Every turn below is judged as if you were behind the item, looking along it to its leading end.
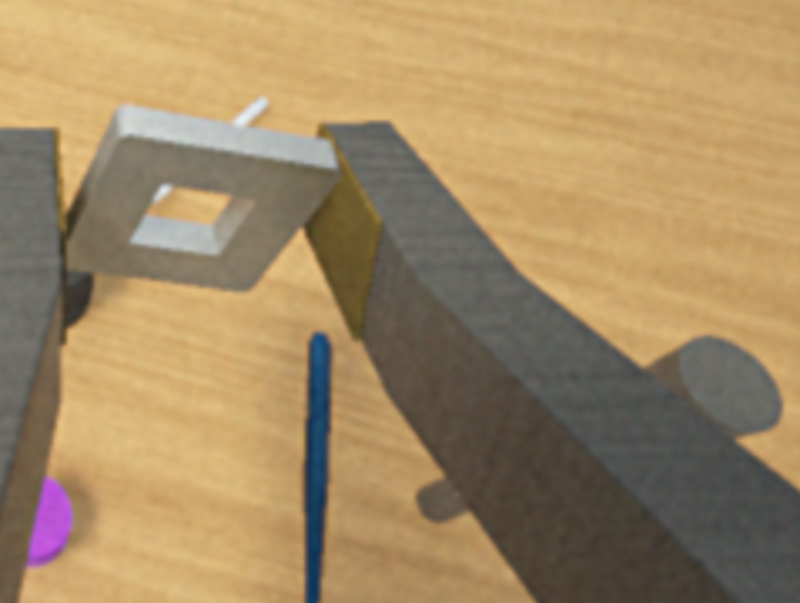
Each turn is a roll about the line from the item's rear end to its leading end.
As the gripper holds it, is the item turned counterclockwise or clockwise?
Clockwise
